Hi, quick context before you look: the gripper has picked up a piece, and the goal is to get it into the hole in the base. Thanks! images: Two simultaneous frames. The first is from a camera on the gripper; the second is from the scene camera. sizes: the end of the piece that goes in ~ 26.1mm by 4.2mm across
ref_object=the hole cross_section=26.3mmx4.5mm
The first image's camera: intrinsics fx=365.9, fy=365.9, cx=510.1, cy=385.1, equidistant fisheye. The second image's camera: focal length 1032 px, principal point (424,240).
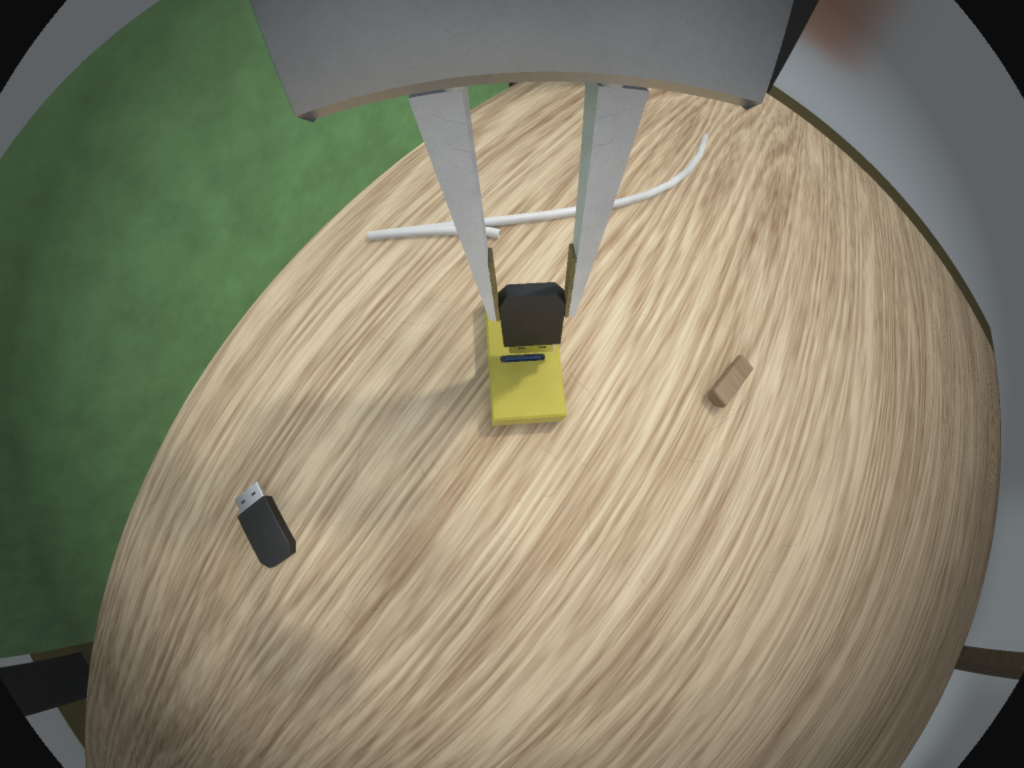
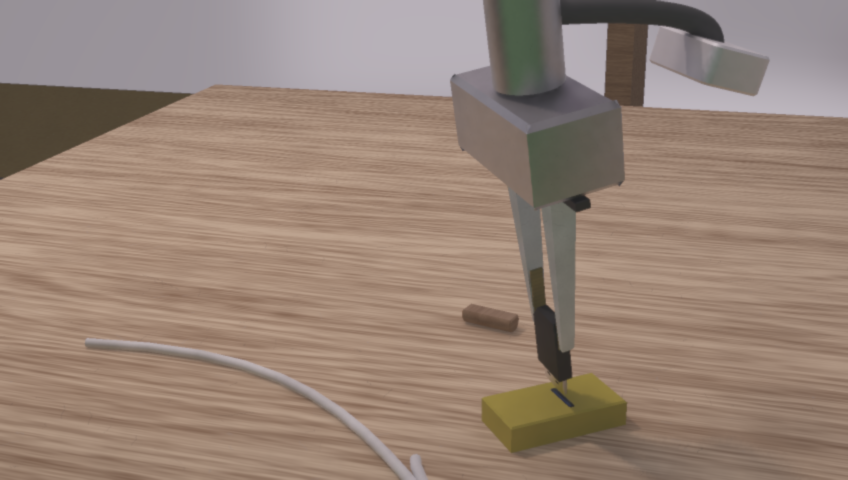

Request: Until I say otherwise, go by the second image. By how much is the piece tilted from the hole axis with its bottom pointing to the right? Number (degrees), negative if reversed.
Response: +6
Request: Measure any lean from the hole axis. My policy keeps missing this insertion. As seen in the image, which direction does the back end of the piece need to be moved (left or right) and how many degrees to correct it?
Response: Right, 6 degrees
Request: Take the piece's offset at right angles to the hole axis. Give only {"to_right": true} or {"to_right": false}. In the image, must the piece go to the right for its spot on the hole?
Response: {"to_right": true}
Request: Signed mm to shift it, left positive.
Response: -4 mm
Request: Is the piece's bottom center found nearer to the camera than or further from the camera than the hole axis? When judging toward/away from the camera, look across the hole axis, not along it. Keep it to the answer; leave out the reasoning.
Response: Further
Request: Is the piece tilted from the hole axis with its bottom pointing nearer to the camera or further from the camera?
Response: Further
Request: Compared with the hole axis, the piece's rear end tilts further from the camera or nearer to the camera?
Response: Nearer
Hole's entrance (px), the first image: (522,357)
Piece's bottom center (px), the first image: (531,349)
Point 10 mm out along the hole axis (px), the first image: (523,351)
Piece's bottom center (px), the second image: (556,383)
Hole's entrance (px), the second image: (562,397)
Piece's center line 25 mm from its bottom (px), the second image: (553,351)
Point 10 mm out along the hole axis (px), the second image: (562,383)
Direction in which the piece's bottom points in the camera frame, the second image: [0.14, 0.87, 0.47]
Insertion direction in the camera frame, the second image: [0.02, 0.93, 0.36]
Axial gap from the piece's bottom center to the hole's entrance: 8 mm
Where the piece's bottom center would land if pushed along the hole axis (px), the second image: (556,394)
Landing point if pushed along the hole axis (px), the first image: (530,354)
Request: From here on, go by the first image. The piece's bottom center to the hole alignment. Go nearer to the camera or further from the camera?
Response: Nearer
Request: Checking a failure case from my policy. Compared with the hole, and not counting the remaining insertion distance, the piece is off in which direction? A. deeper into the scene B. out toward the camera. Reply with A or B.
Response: A
